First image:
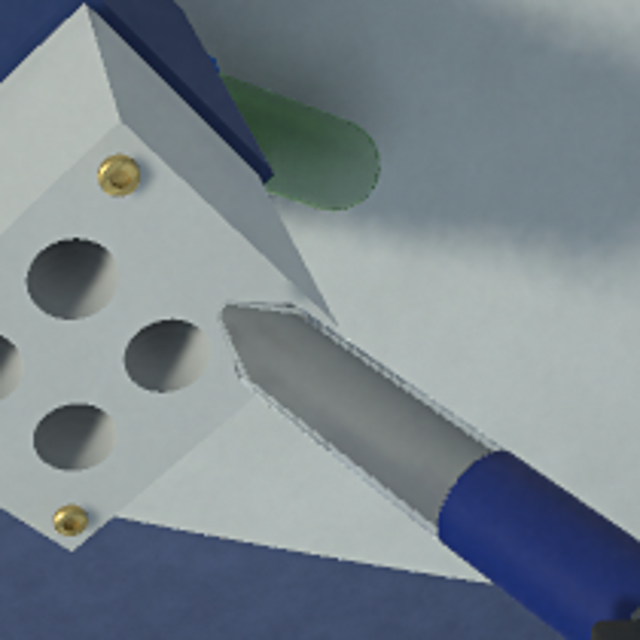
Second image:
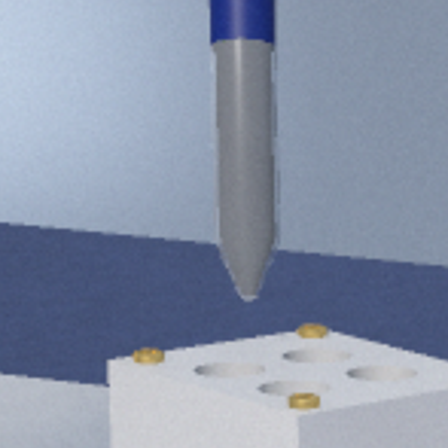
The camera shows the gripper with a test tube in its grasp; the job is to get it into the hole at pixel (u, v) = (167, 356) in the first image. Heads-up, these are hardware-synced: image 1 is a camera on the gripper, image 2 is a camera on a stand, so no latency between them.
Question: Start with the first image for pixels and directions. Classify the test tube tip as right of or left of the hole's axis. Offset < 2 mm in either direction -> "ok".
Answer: right
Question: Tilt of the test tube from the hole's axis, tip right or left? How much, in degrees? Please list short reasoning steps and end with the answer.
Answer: Tip at (225, 310)
50 mm back along its center line: (480, 500)
If it were straight, that would be at (326, 563)
The difference has a component of 171.0 px right
At about 9.23 px/mm, that's 171.0 / 9.23 = 18.5 mm
Its rear end leans asin(18.5 / 50) = 22° that way, so its tip points left
Final answer: left, 22 degrees
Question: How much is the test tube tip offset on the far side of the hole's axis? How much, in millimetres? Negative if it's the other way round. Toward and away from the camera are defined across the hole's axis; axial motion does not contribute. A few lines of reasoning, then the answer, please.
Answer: The first image: tip at (225, 310), hole at (167, 356)
The second image: tip at (248, 298), hole at (316, 355)
Let g be the gap along the axis, d the offset away from the first image's camera, and s the offset to the right in the first image
s ≈ 10.1 mm
In the first image it looks -3.8 mm out along the axis: 0.58 g + 0.81 d - 0.04 s = -3.8
In the second image it looks 11.3 mm out along the axis: 0.98 g + 0.04 d + 0.21 s = 11.3
Solving: g = 9.8 mm, d = -11.2 mm
Final answer: -11.2
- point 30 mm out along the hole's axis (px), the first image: (206, 485)
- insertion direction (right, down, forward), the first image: [-0.32, -0.55, 0.78]
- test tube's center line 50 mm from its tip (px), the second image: (243, 46)
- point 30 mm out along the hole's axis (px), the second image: (313, 201)
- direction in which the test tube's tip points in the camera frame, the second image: [0.04, 0.99, -0.10]
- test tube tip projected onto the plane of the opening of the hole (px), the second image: (249, 347)
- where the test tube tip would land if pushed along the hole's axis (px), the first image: (211, 275)
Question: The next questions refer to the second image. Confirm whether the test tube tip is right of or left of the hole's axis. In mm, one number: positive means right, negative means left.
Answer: -12.8
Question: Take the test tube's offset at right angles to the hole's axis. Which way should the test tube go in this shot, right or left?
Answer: It should go right.
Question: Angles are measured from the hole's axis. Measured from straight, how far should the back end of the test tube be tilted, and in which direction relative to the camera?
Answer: 22°, toward the camera
